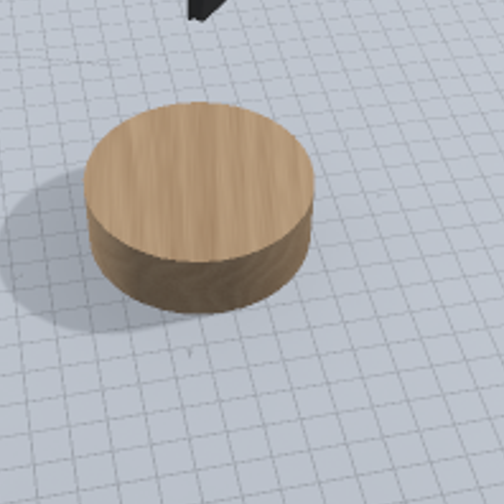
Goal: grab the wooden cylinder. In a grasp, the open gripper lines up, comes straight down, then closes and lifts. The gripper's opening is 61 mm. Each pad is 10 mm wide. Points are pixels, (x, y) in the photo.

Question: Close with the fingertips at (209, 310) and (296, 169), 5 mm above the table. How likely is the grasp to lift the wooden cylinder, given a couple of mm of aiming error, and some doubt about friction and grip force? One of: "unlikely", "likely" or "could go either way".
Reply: could go either way
